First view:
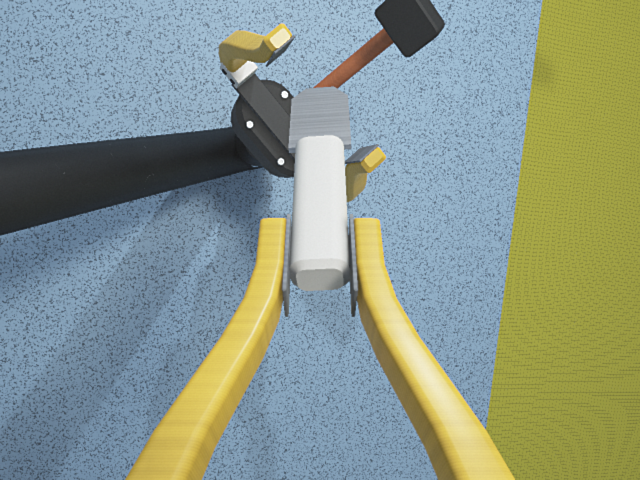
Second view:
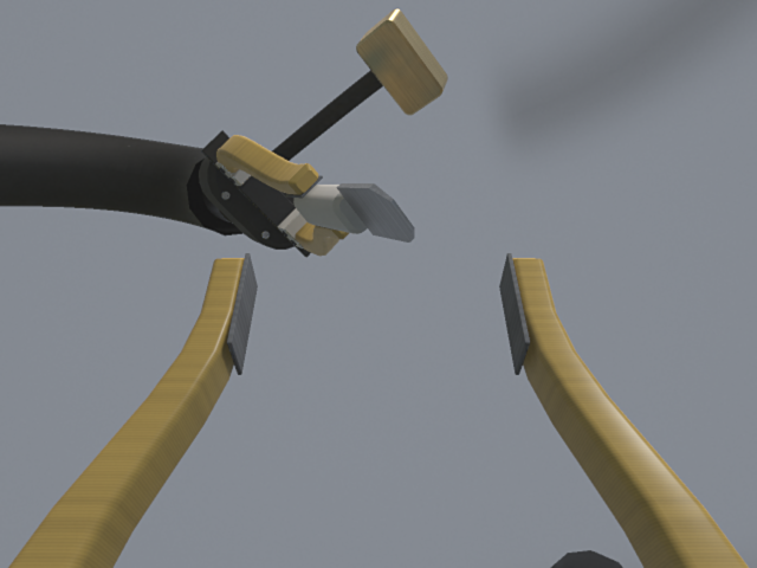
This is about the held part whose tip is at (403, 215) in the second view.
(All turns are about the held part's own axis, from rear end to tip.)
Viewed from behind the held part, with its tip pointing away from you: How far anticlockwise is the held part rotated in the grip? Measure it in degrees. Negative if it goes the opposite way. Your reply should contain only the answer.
4
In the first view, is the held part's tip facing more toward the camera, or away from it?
Away
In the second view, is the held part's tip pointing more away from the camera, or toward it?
Toward
